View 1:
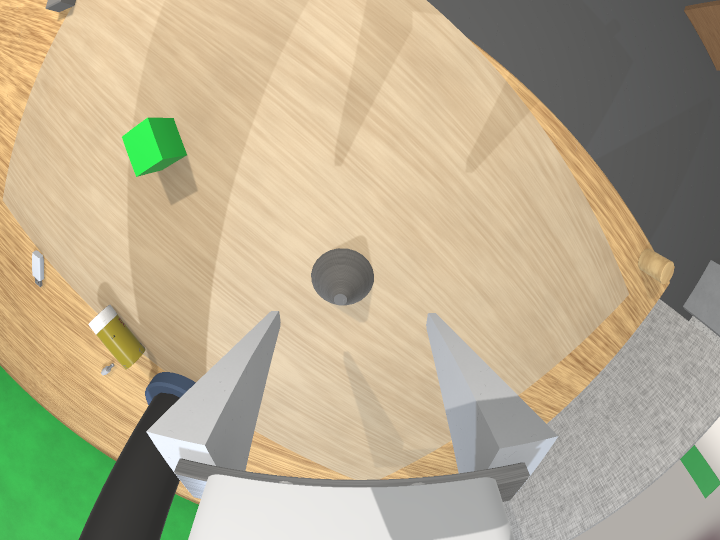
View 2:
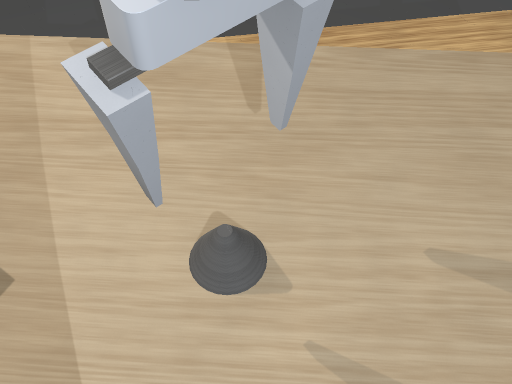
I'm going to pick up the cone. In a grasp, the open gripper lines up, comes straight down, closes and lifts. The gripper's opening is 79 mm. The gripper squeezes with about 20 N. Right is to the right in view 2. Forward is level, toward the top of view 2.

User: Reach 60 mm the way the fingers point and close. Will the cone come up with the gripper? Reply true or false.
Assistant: false
